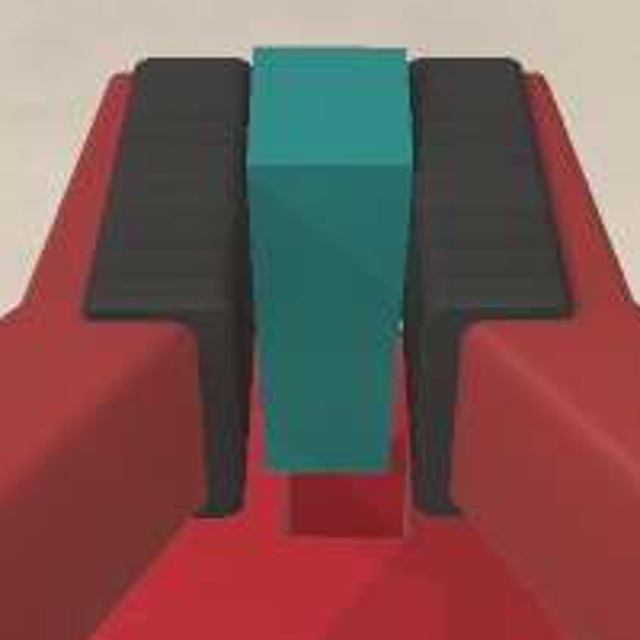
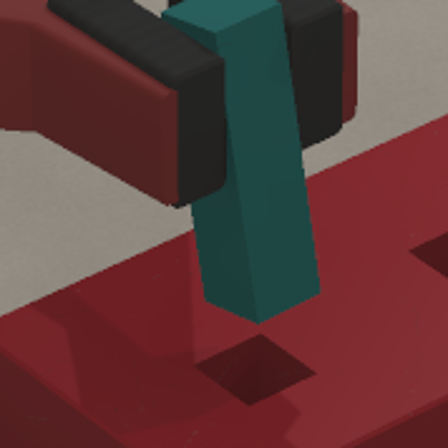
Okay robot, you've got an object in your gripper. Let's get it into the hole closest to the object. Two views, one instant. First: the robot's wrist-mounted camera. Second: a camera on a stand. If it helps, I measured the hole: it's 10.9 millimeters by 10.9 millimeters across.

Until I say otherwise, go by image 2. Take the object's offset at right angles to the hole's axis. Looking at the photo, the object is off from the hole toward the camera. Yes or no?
No
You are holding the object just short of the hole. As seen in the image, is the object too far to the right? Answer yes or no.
Yes
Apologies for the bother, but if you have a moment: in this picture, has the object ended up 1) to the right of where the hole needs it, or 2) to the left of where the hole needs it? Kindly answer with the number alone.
1
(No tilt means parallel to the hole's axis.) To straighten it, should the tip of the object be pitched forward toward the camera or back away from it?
The tip should be pitched back away from the camera.
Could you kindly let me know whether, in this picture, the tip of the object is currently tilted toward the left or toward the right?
The tip is tilted toward the right.
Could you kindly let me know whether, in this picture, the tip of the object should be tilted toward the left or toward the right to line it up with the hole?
The tip should be tilted toward the left.
